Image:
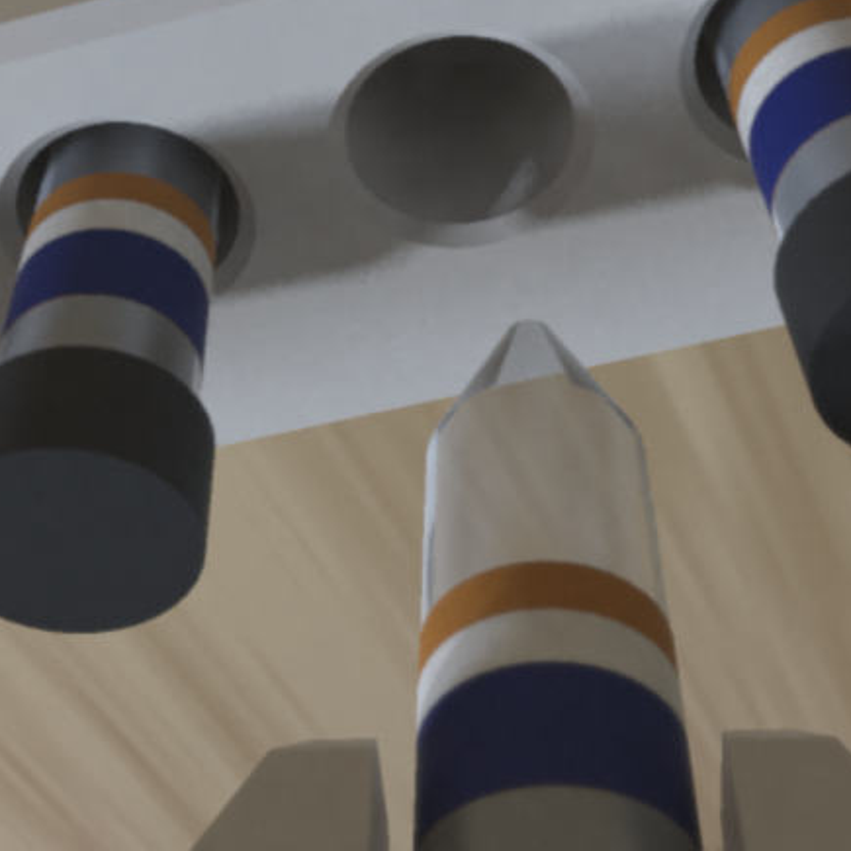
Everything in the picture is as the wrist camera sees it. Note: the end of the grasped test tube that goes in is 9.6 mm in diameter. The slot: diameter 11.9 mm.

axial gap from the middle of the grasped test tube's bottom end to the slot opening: 9.2 mm
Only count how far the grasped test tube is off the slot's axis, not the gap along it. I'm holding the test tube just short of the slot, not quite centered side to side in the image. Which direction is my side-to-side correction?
Leftward.
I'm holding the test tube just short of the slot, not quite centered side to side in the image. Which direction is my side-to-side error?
Rightward.
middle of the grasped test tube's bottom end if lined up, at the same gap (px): (473, 259)
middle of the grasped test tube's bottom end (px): (529, 338)
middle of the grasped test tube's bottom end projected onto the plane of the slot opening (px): (512, 220)
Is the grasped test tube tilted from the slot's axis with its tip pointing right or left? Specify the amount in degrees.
right, 3.4°
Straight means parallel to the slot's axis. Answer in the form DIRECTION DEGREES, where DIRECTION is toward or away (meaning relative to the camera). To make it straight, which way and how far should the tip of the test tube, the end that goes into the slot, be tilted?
toward 3.9
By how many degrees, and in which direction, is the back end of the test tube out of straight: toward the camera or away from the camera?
3.9°, toward the camera
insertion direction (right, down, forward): [-0.01, -0.56, 0.83]
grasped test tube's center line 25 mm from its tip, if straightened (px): (600, 827)
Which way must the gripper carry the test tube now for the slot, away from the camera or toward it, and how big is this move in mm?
Toward the camera, 5.4 mm.
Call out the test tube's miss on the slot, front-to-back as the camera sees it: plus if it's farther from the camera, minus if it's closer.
+5.4 mm
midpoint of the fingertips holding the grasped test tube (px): (550, 778)
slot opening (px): (460, 143)
